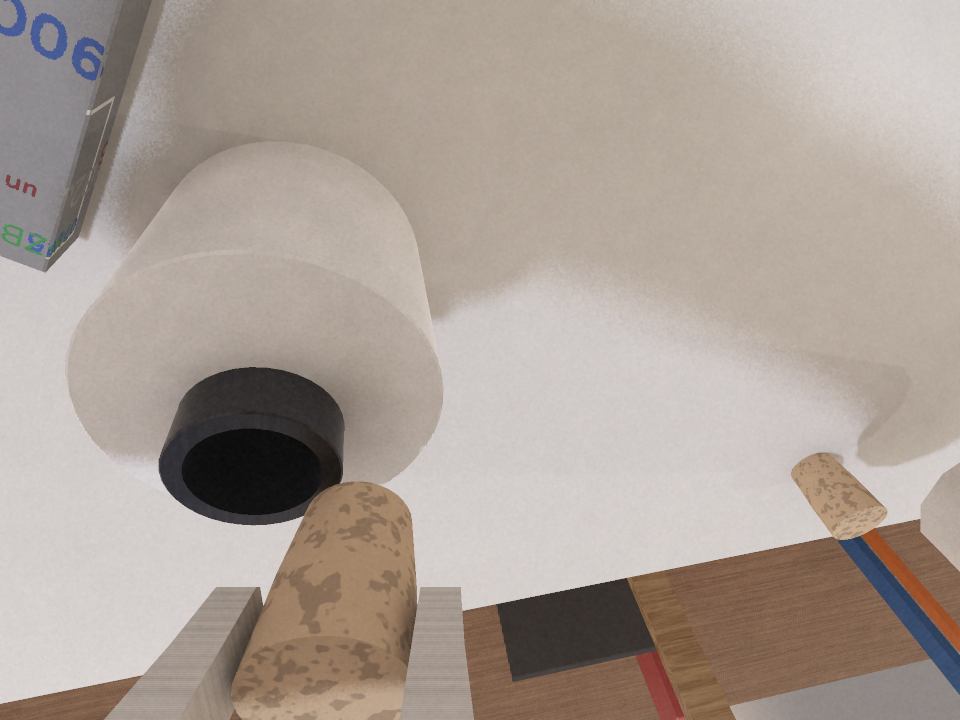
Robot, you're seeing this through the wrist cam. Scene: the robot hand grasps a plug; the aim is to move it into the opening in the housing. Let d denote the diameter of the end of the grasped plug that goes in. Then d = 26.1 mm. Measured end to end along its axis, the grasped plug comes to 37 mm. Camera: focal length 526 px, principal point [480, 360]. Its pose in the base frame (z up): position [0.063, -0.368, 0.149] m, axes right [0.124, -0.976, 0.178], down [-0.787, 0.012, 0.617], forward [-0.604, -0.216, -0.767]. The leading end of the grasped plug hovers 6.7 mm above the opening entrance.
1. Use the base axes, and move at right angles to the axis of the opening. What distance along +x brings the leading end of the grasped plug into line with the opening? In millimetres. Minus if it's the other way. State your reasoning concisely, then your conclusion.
Move right ≈ -21.7 mm, along [-0.12, -0.99, 0.00]
Move to the far side ≈ -7.2 mm, along [-0.99, 0.12, 0.00]
x: -21.7 × -0.12 + -7.2 × -0.99 = 9.7 mm
So: 9.7
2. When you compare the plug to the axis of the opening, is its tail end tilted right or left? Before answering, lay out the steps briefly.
Leading end at [359, 523]
30 mm back along its center line: [334, 654]
If it were straight, that would be at [359, 673]
The difference has a component of 28.5 px left
At about 6.16 px/mm, that's 28.5 / 6.16 = 4.6 mm
Its tail end leans asin(4.6 / 30) = 9° that way, so its leading end points right
So: Left
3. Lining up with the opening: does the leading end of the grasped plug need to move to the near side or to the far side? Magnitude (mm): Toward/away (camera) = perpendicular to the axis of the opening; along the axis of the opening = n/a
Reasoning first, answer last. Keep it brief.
Leading end at [359, 523], opening at [254, 474]
Gap along the axis ≈ 6.7 mm
Pushed straight in, it lands at [359, 498]
Its miss has a component of 21.6 px to the far side
Scale that way ≈ 3.01 px/mm
Offset = 21.6 / 3.01 = 7.2 mm
So: 7.2 mm to the near side
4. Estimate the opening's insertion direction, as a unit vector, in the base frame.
[0.00, 0.00, -1.00]
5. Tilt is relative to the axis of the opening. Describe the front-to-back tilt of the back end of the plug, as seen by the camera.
Leaning toward the camera
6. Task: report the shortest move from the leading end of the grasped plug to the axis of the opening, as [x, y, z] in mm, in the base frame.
[9.8, 20.7, 0.0]
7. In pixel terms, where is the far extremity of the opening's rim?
[254, 514]
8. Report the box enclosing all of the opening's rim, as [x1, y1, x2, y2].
[181, 428, 322, 514]
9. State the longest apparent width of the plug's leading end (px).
107
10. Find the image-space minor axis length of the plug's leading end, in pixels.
80
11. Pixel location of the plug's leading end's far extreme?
[352, 561]
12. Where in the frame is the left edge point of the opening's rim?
[181, 473]
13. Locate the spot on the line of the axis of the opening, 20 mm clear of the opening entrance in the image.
[237, 564]
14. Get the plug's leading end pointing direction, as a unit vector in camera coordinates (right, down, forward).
[-0.07, -0.43, 0.90]
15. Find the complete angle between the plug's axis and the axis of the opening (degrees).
14
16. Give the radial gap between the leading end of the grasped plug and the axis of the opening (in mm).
22.9
